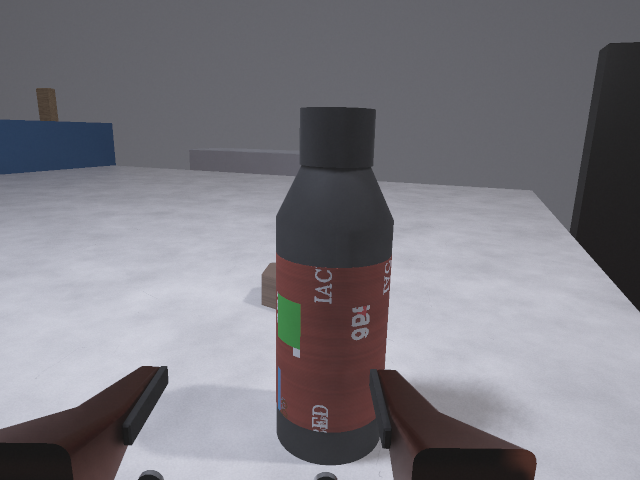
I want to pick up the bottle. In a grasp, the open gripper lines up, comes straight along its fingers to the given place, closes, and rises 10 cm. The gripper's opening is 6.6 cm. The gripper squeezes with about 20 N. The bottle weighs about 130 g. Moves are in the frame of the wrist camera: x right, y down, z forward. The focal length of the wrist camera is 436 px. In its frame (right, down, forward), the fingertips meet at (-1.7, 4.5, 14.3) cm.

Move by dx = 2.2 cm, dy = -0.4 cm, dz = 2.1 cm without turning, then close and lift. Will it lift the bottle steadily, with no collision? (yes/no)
no

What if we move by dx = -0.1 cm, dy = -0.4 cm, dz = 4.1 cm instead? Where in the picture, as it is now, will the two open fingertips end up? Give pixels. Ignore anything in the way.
(198, 333) and (355, 336)

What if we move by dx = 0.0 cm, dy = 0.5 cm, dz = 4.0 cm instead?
(201, 357) and (358, 360)

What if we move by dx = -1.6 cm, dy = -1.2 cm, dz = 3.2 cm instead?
(157, 320) and (321, 323)

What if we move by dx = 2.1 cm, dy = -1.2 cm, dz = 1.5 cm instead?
(241, 328) and (423, 330)

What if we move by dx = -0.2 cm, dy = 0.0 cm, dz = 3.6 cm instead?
(194, 347) and (355, 349)

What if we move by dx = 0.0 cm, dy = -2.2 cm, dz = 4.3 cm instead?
(203, 291) and (358, 294)
